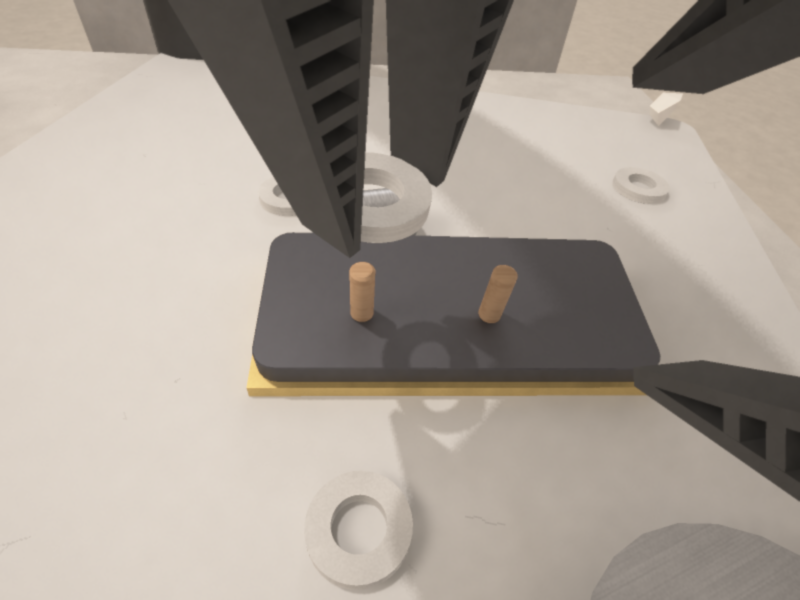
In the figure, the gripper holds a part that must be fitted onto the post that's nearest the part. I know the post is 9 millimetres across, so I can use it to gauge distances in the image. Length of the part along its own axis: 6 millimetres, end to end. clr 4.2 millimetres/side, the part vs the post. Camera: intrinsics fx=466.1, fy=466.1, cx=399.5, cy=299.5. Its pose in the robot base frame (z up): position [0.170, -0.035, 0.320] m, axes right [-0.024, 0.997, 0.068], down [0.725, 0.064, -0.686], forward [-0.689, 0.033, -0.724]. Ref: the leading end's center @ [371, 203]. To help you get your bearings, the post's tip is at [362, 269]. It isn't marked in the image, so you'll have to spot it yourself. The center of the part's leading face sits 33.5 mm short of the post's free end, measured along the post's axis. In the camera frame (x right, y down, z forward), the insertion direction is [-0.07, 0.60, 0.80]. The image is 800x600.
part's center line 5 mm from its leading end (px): [373, 189]
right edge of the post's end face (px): [372, 270]
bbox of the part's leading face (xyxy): [312, 168, 428, 243]
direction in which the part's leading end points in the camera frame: [-0.12, 0.63, 0.76]
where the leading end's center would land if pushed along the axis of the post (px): [369, 278]
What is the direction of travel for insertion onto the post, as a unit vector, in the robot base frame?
[-0.11, -0.01, -0.99]
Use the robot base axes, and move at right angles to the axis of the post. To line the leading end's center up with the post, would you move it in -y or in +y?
-y
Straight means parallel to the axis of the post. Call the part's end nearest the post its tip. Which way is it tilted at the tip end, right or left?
left
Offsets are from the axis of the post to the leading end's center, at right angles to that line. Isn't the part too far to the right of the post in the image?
Yes
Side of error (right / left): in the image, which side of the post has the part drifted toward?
Right
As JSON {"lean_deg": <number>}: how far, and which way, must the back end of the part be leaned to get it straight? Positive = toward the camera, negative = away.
{"lean_deg": 2.7}
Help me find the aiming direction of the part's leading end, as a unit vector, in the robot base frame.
[-0.06, -0.06, -1.00]
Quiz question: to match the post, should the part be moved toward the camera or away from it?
Away from it
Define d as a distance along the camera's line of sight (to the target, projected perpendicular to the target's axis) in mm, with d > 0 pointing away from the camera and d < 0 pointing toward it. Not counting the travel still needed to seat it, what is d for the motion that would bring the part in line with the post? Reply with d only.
3.6
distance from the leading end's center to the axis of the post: 0.0044 m
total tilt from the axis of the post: 4.0 deg
